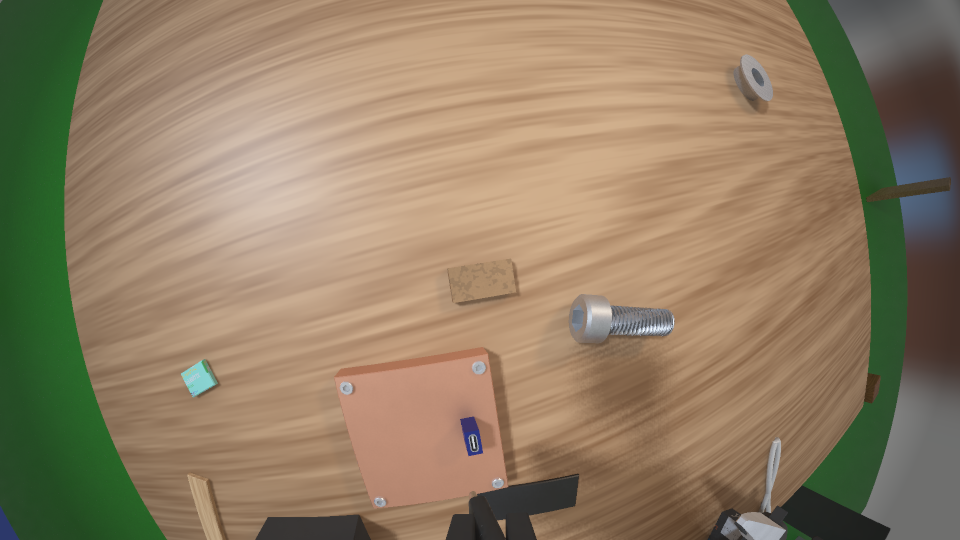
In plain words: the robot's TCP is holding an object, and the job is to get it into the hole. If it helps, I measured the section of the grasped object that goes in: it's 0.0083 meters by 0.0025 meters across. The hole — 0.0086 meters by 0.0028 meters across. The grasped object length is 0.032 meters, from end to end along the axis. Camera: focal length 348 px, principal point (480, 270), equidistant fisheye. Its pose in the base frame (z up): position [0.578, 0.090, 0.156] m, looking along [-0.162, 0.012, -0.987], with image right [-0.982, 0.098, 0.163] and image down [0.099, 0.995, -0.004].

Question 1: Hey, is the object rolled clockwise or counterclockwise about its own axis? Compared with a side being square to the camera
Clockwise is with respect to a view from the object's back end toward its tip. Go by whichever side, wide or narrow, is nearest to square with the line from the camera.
Clockwise
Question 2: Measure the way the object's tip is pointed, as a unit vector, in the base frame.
[0.08, 0.00, -1.00]
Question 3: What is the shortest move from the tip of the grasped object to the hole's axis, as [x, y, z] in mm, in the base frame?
[-6.6, 0.5, 0.0]
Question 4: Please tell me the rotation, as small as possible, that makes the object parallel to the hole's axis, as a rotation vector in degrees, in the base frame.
[0, 5, 0]
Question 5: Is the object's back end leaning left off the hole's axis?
No
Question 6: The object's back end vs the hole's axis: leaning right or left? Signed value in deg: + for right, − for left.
5
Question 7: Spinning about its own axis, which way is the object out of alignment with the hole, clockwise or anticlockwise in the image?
It's out clockwise.
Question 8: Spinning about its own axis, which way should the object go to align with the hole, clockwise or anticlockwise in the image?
It should go anticlockwise.
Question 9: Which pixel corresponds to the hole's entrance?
(473, 443)
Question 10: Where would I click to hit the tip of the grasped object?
(472, 500)
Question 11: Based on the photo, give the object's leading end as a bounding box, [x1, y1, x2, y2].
[468, 490, 476, 509]
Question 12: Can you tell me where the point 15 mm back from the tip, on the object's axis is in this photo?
(484, 526)
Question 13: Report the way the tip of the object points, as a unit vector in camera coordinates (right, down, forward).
[-0.24, 0.01, 0.97]
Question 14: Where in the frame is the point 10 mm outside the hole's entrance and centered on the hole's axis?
(477, 454)
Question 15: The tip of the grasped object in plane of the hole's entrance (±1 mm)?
No
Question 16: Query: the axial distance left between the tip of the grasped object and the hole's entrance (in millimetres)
42.1
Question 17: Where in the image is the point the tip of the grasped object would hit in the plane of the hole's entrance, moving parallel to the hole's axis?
(459, 444)
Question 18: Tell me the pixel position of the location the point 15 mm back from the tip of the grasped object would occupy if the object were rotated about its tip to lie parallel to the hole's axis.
(480, 527)
